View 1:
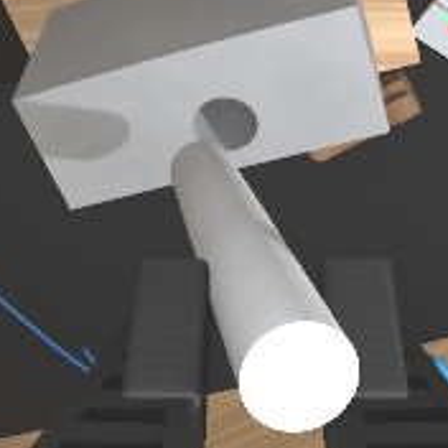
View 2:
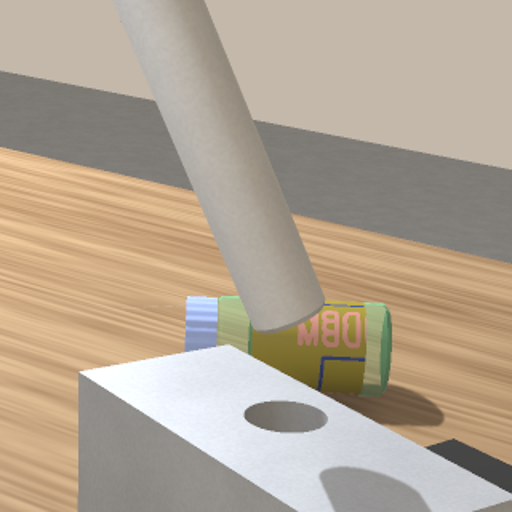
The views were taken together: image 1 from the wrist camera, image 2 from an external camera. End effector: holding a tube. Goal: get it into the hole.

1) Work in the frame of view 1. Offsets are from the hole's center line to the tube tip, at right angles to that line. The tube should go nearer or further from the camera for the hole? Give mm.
Further, 1.6 mm.
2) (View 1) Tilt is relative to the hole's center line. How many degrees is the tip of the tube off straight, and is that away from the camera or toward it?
25°, away from the camera
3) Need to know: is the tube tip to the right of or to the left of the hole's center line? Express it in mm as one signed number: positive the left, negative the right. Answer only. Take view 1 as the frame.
4.8
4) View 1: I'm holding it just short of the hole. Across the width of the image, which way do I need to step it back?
To the right.
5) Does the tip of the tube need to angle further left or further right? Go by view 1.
Further right
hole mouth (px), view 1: (225, 125)
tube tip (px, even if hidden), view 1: (201, 170)
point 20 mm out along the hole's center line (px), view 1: (222, 175)
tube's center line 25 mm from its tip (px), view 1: (214, 198)
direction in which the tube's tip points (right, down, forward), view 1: [-0.17, -0.30, 0.94]
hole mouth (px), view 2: (285, 416)
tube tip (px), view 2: (291, 317)
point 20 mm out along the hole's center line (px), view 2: (292, 313)
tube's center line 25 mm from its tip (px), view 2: (236, 186)
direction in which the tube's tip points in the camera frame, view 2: [0.37, 0.86, 0.35]
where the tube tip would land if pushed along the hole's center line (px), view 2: (283, 426)
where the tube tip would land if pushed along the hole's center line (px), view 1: (205, 117)
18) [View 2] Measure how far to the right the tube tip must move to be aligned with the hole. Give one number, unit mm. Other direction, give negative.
0.3
